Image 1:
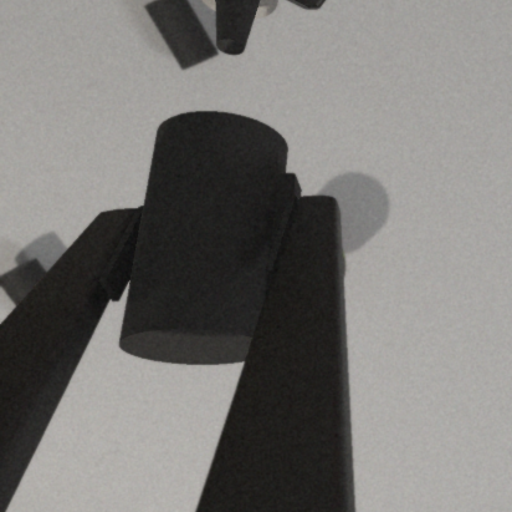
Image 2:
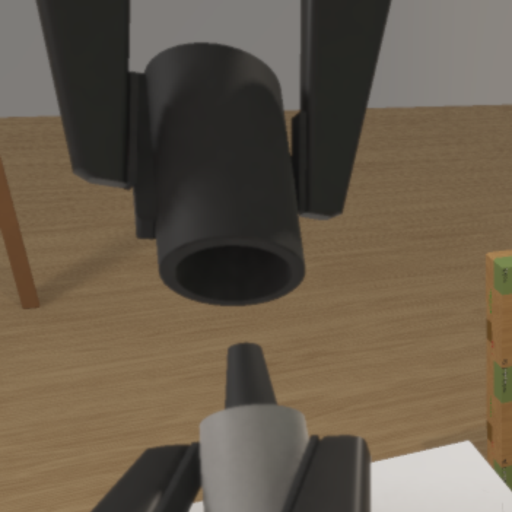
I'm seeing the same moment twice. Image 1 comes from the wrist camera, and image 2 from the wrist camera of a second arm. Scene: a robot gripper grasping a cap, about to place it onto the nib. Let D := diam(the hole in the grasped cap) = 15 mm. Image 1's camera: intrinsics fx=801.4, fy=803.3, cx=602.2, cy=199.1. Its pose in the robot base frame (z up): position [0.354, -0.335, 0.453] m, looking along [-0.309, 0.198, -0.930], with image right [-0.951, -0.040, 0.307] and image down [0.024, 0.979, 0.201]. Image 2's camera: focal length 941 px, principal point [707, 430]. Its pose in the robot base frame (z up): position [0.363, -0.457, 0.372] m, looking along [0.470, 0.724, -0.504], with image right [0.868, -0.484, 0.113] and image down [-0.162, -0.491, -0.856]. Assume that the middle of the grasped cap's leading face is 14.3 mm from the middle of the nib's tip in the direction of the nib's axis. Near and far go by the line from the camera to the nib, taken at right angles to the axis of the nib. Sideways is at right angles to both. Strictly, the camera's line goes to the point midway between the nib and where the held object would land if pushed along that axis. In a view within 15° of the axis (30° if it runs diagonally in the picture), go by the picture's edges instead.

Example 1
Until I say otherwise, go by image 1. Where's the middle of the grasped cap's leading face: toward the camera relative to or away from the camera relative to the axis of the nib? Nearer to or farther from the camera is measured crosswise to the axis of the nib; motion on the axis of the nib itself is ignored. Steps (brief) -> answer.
Image 1: leading end at [224, 141], nib at [230, 47]
Image 2: leading end at [234, 274], nib at [244, 349]
Let g be the gap along the axis, d the offset away from image 1's camera, and s the offset to the right in image 1
s ≈ 1.0 mm
In image 1 it looks 14.6 mm out along the axis: 0.81 g + 0.59 d = 14.6
In image 2 it looks 10.6 mm out along the axis: 0.9 g - 0.43 d - 0.07 s = 10.6
Solving: g = 14.3 mm, d = 5.1 mm
Answer: away
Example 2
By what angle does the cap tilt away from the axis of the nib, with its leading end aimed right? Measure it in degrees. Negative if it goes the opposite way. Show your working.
Leading end at [224, 141]
30 mm back along its center line: [198, 326]
If it were straight, that would be at [199, 324]
The difference has a component of 0.1 px left
At about 7.9 px/mm, that's 0.1 / 7.9 = 0.0 mm
Its tail end leans asin(0.0 / 30) = 0° that way
Answer: 0
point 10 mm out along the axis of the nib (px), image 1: [223, 99]
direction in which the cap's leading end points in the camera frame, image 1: [-0.08, -0.90, 0.42]
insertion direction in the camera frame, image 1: [-0.09, -0.89, 0.45]
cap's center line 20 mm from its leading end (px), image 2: [222, 158]
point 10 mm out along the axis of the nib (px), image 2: [236, 282]
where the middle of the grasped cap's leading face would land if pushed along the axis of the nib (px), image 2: [245, 365]
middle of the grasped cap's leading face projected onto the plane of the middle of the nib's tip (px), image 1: [234, 66]
